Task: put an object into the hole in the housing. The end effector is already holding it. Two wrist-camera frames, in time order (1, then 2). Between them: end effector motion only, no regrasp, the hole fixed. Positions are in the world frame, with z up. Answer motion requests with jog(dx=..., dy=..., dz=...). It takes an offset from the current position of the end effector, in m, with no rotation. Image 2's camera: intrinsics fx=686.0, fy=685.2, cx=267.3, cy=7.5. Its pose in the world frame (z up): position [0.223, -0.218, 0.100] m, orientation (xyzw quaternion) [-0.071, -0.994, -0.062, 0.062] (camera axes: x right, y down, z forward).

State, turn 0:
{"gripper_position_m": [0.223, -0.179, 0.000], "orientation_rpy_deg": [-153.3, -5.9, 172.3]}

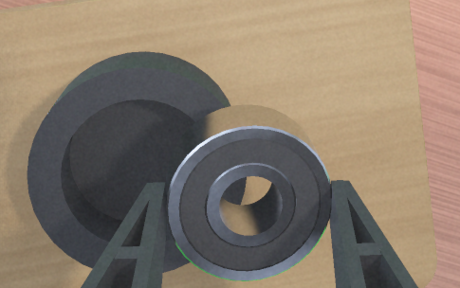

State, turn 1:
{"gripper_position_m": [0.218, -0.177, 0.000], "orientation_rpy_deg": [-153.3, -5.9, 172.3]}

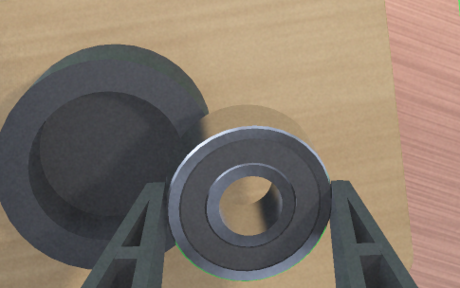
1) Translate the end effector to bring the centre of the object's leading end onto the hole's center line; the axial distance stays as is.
jog(dx=0.022, dy=-0.003, dz=0.000)
